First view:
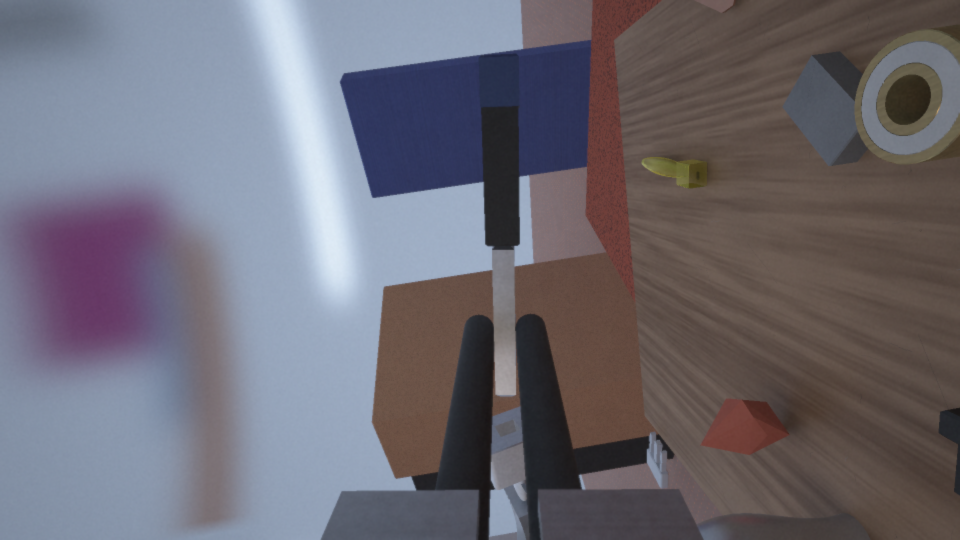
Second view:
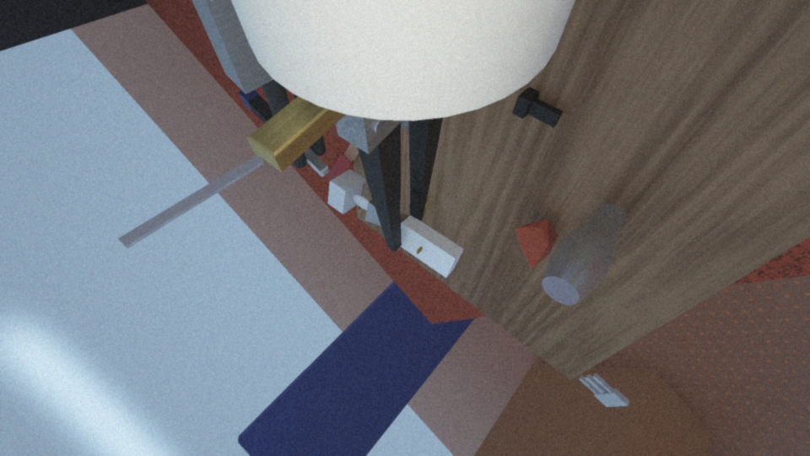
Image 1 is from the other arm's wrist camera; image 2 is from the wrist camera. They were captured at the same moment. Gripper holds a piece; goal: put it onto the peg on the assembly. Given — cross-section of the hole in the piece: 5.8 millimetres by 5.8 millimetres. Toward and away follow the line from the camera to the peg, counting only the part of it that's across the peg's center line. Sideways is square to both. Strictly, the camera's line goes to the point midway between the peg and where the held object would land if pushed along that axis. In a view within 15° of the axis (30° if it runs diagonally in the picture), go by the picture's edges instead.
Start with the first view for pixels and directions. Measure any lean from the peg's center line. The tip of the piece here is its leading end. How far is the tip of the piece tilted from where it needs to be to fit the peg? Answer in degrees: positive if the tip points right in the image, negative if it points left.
-10°

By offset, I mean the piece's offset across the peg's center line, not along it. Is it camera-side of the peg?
No.

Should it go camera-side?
Yes.
